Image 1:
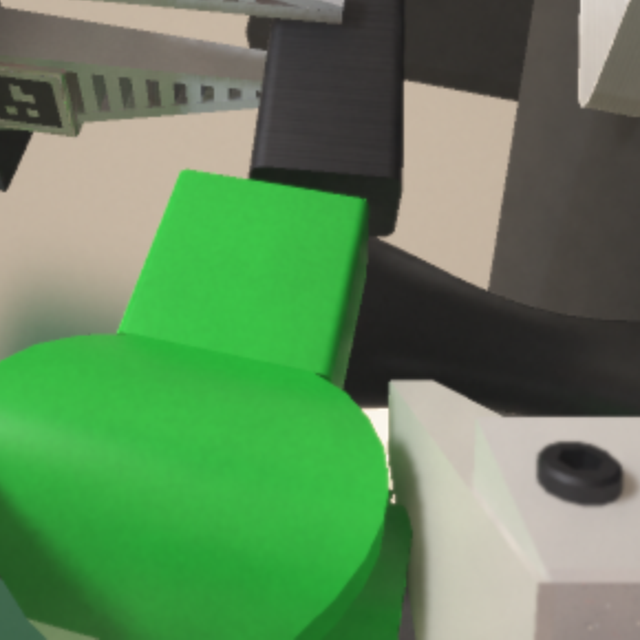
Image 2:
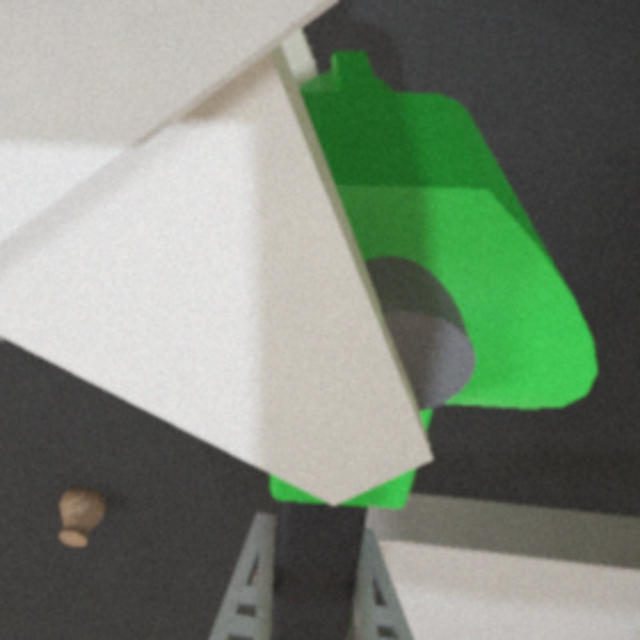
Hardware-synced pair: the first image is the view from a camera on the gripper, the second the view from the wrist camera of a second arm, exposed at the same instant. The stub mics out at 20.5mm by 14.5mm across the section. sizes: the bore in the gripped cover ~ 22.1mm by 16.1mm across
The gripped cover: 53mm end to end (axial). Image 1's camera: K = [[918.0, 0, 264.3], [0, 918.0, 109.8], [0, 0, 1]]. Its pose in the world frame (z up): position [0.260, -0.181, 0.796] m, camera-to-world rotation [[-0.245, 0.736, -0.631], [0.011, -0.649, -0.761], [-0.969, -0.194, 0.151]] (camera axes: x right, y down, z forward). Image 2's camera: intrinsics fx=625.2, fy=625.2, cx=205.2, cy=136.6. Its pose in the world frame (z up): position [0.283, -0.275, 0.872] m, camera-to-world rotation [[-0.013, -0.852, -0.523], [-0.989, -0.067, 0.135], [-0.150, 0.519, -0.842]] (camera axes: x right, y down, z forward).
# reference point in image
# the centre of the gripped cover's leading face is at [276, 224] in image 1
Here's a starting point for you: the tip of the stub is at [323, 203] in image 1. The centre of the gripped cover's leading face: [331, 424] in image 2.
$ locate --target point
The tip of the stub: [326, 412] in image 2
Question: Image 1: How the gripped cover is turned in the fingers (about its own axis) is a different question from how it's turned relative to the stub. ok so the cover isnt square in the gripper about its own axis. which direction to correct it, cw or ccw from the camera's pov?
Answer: cw
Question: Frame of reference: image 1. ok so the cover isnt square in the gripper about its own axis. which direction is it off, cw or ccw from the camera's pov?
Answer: ccw
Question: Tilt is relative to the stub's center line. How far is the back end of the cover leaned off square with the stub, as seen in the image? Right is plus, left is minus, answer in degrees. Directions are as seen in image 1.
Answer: -8°
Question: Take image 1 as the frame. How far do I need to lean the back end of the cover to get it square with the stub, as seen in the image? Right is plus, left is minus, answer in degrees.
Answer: 8°
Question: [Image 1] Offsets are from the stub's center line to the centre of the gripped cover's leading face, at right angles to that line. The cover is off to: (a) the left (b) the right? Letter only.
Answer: a
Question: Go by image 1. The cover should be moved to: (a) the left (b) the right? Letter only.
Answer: b
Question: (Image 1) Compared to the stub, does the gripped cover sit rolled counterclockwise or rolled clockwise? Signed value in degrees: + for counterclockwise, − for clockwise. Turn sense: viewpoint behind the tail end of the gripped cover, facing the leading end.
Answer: +3
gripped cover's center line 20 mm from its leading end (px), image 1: [236, 359]
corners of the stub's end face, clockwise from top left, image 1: [248, 164], [405, 178], [393, 239], [249, 226]
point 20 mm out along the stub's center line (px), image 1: [312, 337]
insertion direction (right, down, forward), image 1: [0.11, -0.76, 0.65]
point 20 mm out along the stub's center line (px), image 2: [337, 317]
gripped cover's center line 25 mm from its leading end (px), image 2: [347, 311]
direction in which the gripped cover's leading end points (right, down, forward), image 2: [0.02, 0.85, 0.52]
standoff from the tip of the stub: 4 mm
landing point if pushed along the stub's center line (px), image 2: [328, 442]
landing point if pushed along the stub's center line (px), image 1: [279, 199]
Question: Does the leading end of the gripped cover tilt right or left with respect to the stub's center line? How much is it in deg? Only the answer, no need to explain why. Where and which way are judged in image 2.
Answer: 1° left
